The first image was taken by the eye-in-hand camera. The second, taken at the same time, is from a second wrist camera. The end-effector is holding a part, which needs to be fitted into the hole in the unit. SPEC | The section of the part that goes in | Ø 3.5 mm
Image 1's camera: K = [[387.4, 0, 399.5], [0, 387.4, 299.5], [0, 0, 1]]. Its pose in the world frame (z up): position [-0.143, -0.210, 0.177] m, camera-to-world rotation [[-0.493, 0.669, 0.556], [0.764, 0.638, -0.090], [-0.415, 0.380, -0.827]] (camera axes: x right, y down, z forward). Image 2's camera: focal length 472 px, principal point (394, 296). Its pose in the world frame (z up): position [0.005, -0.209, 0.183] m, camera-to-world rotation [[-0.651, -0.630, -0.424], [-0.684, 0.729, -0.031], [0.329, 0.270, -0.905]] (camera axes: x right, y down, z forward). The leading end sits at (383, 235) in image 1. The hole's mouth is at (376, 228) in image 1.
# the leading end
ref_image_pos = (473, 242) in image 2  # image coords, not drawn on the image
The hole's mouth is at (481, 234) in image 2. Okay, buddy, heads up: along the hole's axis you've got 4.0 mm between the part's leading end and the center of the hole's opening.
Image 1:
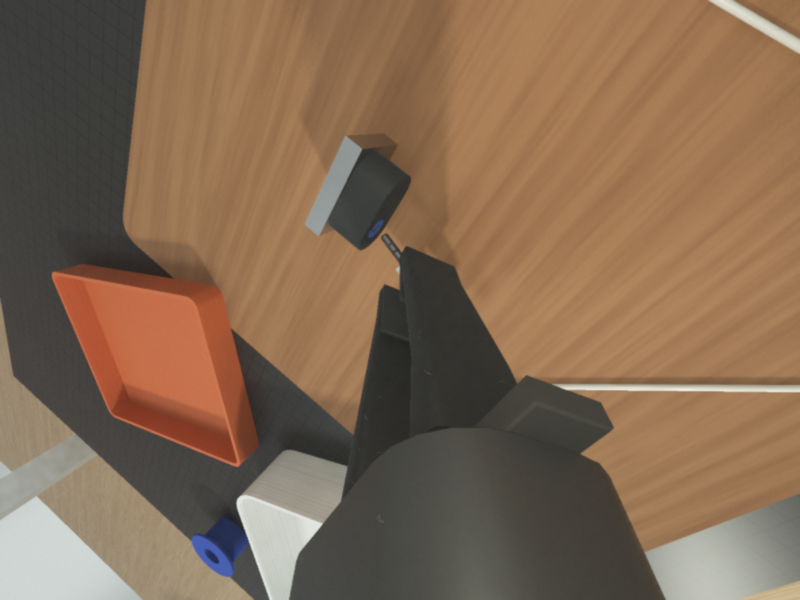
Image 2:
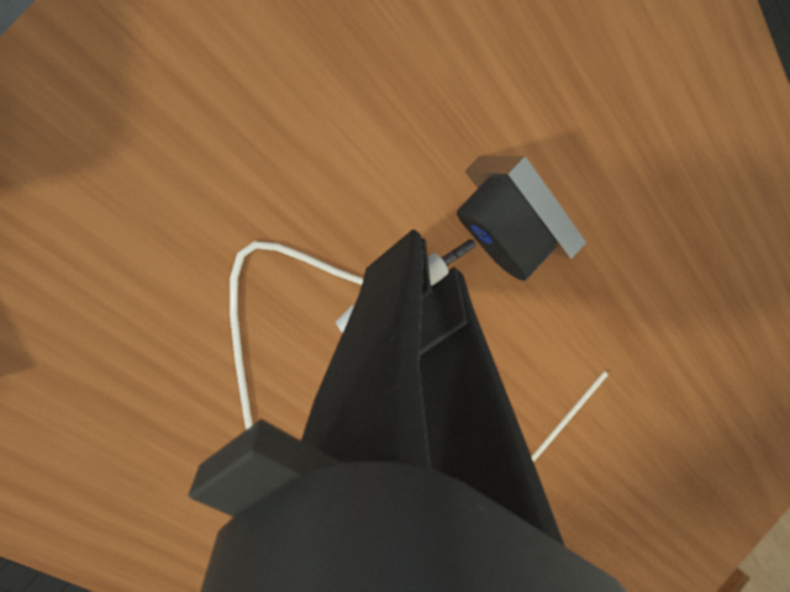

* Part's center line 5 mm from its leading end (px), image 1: (390, 245)
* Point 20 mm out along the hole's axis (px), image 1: (413, 259)
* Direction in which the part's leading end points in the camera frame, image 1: [-0.60, -0.80, -0.05]
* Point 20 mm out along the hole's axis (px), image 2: (442, 276)
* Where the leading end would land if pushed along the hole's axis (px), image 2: (481, 234)
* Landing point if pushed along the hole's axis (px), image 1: (375, 229)

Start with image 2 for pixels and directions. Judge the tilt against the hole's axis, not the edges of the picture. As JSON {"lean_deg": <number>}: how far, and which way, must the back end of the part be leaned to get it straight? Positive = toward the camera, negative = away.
{"lean_deg": -8}

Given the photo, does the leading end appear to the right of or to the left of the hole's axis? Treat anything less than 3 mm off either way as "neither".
neither

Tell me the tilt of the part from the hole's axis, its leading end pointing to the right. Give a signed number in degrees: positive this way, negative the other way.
13
